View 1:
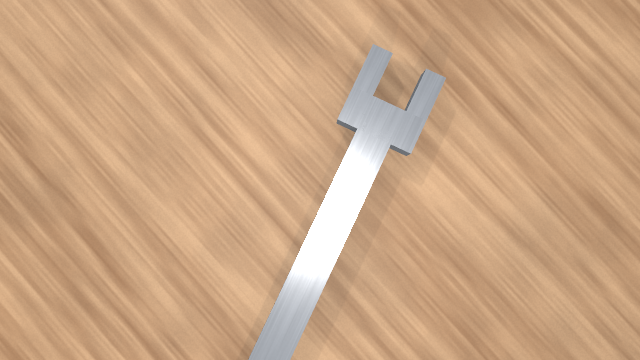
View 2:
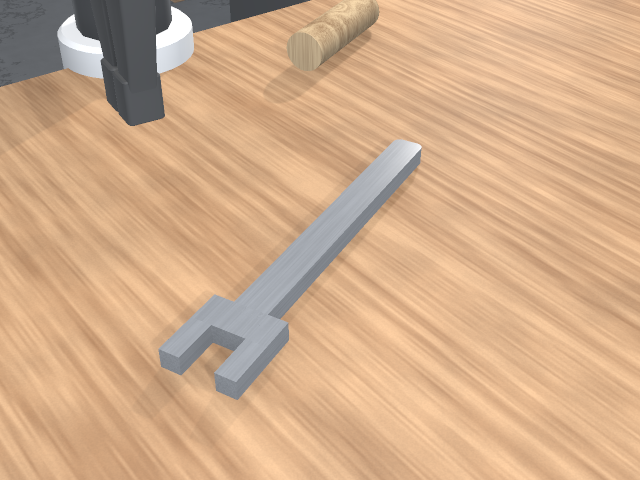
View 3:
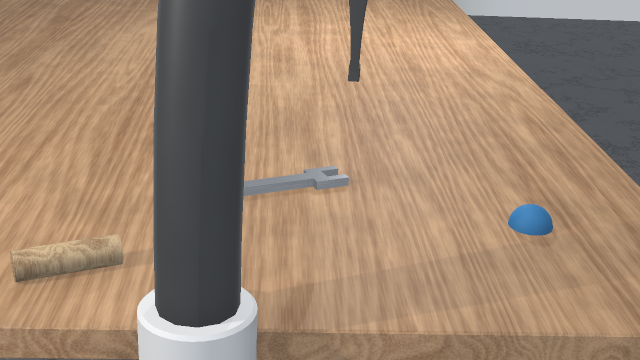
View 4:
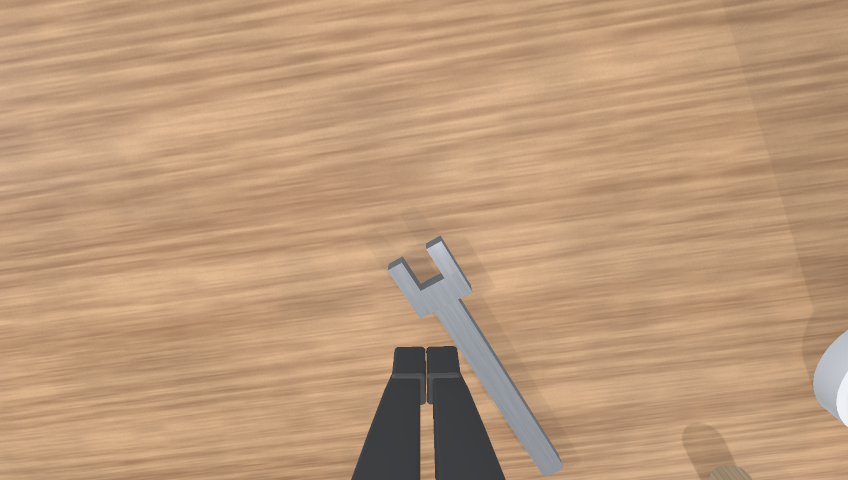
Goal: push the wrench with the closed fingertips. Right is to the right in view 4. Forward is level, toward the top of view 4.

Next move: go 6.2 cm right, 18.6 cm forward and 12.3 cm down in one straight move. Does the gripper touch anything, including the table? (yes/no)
yes
